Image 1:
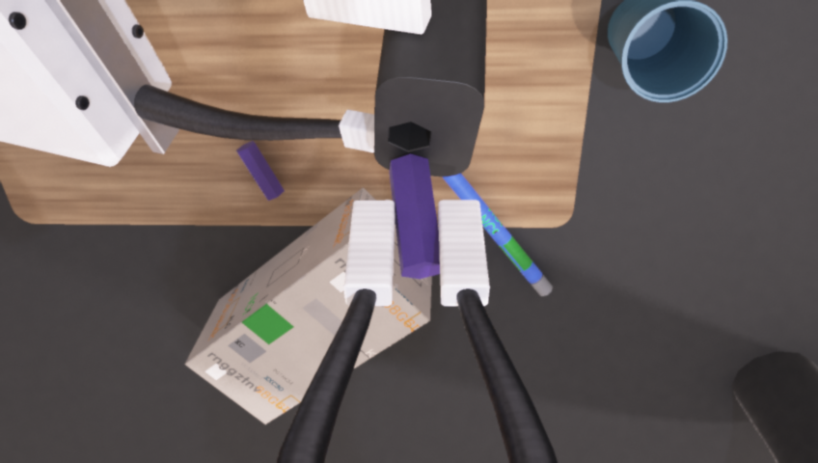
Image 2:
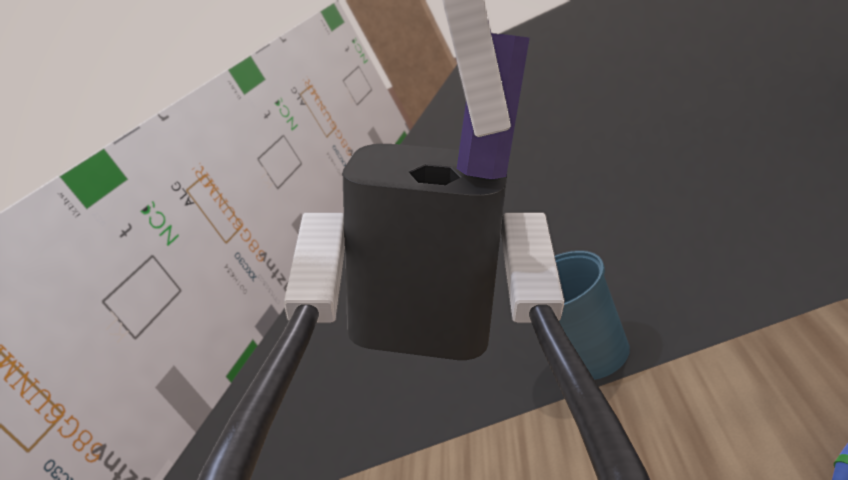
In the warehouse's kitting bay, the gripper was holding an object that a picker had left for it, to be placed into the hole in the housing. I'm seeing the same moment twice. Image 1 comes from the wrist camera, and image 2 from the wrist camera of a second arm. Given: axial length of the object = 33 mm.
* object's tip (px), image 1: [408, 165]
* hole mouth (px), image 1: [409, 137]
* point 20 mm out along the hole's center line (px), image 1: [403, 199]
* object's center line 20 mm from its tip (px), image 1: [416, 228]
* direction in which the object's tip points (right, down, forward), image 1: [-0.11, -0.90, 0.42]
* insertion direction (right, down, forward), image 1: [0.08, -0.87, 0.48]
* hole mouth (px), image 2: [434, 174]
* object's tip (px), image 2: [481, 172]
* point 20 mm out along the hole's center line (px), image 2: [438, 95]
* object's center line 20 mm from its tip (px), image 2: [494, 90]
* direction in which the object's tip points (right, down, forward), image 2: [-0.12, 0.94, 0.32]
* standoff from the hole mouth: 1.4 mm
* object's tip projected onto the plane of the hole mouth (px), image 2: [480, 177]
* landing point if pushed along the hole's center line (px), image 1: [408, 161]

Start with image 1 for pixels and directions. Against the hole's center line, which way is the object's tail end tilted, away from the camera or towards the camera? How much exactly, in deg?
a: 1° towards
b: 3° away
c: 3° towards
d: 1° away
b

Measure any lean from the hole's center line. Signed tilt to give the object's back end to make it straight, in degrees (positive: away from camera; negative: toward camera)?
-3°

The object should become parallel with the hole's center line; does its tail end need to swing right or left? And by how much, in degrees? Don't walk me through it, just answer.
11° left

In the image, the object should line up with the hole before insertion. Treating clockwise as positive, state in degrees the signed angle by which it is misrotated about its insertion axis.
+3°

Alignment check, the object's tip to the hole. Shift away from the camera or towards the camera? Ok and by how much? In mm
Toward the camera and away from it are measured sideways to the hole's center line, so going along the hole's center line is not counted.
11.4 mm towards

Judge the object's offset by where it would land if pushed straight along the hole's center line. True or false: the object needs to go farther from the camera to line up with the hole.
False
